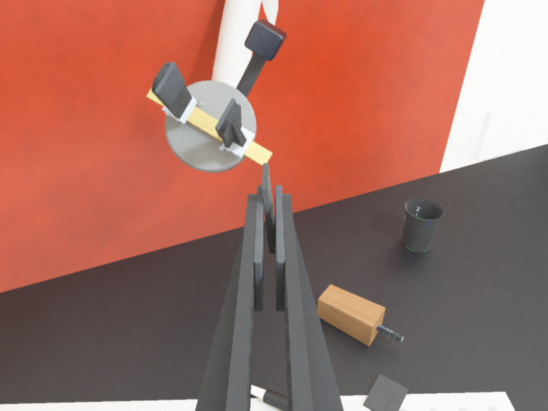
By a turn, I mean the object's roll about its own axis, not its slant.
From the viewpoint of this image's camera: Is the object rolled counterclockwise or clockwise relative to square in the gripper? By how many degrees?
counterclockwise, 6.4 degrees
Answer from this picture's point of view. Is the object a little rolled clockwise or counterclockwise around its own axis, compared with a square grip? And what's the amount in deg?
counterclockwise, 6.4 degrees
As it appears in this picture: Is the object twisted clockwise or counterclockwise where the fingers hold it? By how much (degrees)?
counterclockwise, 6.4 degrees
